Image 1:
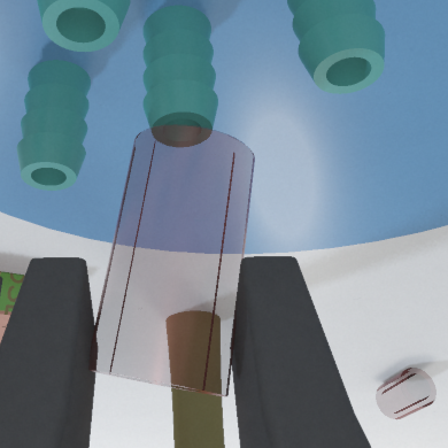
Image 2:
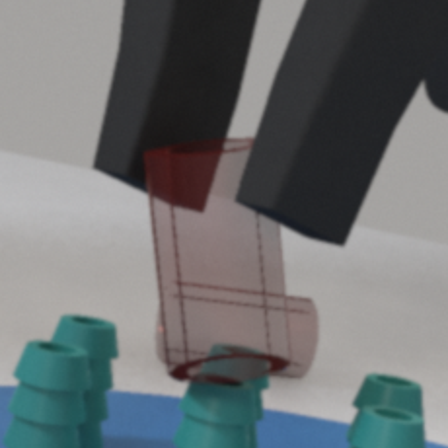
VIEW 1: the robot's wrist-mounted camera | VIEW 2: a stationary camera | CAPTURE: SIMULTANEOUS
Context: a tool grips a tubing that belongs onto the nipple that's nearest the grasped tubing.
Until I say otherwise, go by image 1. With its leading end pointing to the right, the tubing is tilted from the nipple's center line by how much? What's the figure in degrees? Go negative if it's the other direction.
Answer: 11.7
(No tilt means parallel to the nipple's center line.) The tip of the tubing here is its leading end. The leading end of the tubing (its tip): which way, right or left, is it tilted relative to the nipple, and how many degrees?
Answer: Right, 11.7°
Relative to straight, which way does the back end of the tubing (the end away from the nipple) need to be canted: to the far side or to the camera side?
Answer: Camera side
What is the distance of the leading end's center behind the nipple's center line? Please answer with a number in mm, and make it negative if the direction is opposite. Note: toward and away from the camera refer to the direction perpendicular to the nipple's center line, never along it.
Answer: 1.6
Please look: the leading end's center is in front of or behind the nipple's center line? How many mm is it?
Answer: behind, 1.6 mm
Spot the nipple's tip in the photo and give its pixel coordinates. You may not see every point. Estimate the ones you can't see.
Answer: (181,130)
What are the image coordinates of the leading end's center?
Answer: (194,150)
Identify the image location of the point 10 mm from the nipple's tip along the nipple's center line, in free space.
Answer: (185,198)
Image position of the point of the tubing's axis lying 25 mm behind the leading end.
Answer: (160,356)
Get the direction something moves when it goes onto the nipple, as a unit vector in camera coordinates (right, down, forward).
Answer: [-0.02, -0.80, 0.60]
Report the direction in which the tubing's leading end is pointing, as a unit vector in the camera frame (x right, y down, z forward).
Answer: [0.17, -0.89, 0.43]
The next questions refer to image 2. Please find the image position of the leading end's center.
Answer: (229,368)
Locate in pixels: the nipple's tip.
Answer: (223,381)
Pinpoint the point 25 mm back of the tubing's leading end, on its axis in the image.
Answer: (210,169)
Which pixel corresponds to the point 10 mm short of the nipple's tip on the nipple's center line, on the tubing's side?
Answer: (237,304)
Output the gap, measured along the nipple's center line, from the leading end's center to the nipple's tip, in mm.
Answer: 2.2 mm
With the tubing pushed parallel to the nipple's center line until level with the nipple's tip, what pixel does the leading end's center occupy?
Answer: (226,385)
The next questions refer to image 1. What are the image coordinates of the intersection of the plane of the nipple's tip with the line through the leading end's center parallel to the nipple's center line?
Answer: (193,136)
